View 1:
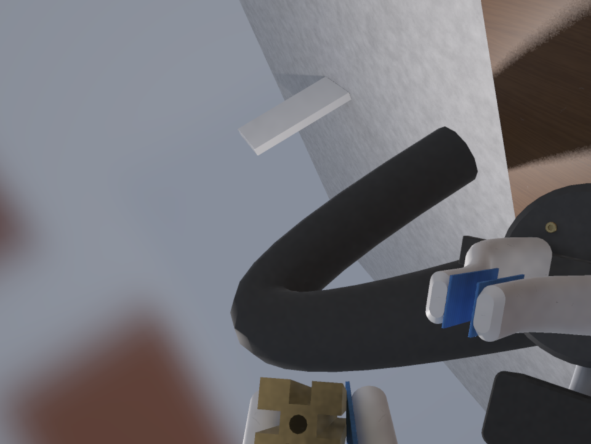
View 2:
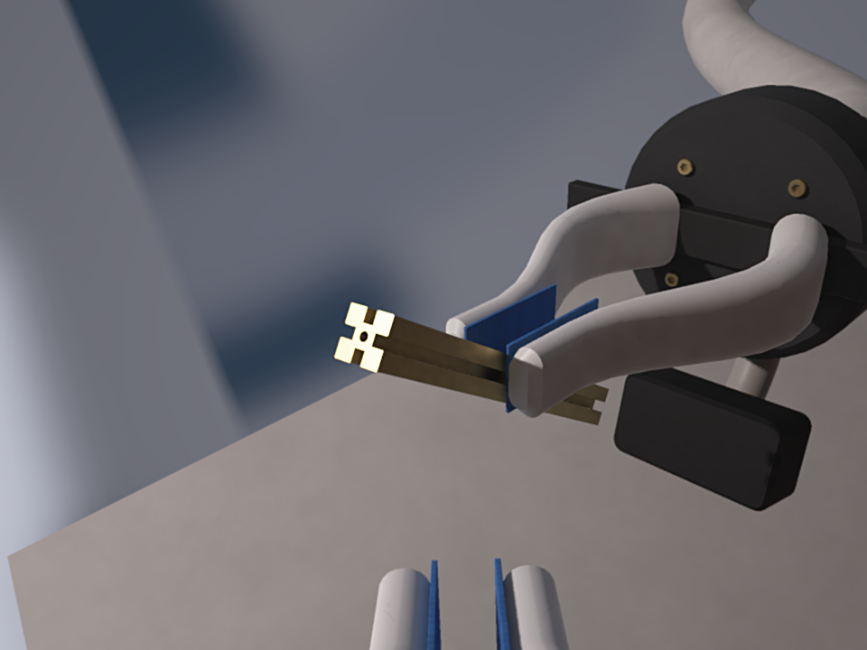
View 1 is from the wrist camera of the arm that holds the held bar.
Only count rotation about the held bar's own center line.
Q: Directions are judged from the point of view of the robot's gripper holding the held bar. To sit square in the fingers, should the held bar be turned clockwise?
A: No
